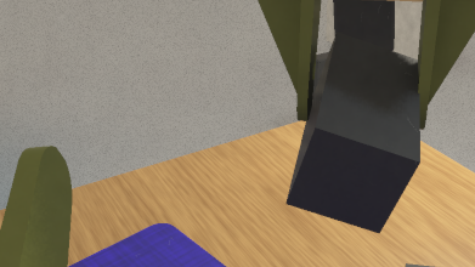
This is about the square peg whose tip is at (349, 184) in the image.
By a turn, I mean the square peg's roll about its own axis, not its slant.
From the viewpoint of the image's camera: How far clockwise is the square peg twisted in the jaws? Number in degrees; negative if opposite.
17

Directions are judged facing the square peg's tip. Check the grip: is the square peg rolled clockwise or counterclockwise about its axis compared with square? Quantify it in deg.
clockwise, 17°

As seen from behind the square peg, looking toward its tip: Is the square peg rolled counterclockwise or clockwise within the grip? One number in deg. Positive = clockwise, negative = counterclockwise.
-17
